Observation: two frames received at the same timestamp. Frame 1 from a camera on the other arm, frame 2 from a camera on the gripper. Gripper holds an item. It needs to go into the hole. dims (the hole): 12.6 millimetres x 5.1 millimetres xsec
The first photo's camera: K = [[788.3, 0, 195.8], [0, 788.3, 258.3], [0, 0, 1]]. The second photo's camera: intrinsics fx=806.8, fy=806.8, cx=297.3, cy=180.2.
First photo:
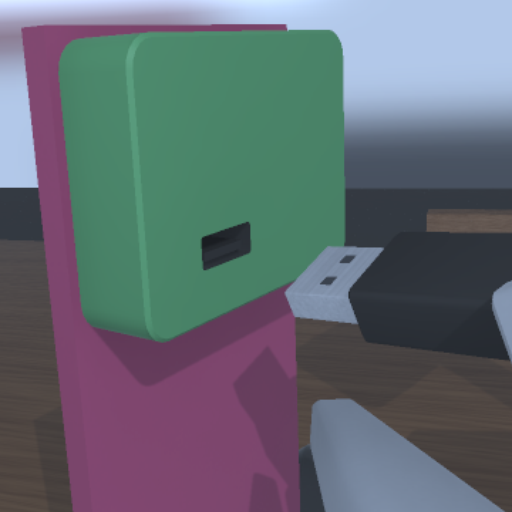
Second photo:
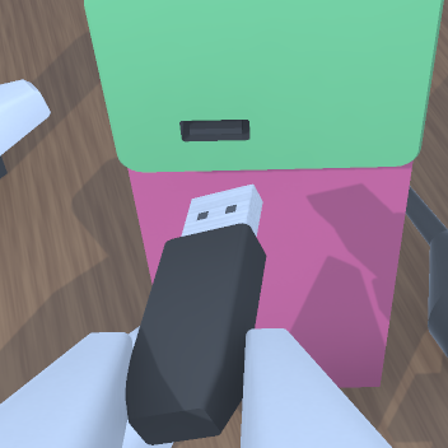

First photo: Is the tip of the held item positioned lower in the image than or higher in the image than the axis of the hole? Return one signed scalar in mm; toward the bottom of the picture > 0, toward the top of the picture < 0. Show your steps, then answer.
Leading end at [310, 280], hole at [227, 245]
Gap along the axis ≈ 13.1 mm
Pushed straight in, it lands at [237, 270]
Its miss has a component of 23.5 px toward the bottom of the picture
Scale that way ≈ 6.48 px/mm
Offset = 23.5 / 6.48 = 3.6 mm
Answer: 3.6
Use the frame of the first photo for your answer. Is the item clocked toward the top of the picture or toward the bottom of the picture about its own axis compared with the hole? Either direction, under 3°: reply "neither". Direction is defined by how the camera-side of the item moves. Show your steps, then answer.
Across its leading end, its midline runs from [305, 268] to [315, 293]
Matched to the hole, that would run from [309, 265] to [312, 295]
So it's rolled about 21° toward the bottom of the picture
Answer: down
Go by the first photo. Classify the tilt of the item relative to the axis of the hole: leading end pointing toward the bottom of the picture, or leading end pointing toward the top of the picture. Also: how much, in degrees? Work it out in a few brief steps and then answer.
Leading end at [310, 280]
20 mm back along its center line: [436, 289]
If it were straight, that would be at [444, 299]
The difference has a component of 9.5 px toward the top of the picture
At about 7.74 px/mm, that's 9.5 / 7.74 = 1.2 mm
Its back end leans asin(1.2 / 20) = 3° that way, so its leading end points toward the bottom of the picture
Answer: down, 3°
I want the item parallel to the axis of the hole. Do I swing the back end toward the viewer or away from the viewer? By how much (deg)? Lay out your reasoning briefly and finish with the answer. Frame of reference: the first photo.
If it were straight, the item would be seen about 61° from end-on
It's seen about 53° from end-on
Its back end leans 61 - 53 = 8° toward the viewer, so its leading end points away from the viewer
Answer: away, 8°
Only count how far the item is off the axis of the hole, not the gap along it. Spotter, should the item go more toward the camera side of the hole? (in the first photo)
Yes
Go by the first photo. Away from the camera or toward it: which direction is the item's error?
Away from the camera.
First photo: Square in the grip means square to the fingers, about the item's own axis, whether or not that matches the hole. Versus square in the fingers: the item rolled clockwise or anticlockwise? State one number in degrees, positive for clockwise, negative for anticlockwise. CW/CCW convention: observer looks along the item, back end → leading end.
-21
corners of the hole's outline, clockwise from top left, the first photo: [200, 237], [249, 220], [251, 252], [202, 271]
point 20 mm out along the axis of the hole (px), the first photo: [345, 259]
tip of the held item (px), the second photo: [227, 199]
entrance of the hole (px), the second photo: [215, 130]
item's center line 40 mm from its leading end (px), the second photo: [183, 391]
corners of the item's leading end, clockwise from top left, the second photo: [191, 198], [253, 182], [263, 201], [202, 216]
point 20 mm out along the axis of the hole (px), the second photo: [210, 212]
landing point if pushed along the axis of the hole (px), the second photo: [229, 148]
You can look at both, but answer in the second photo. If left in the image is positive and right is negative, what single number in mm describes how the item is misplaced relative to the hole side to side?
-2.7 mm
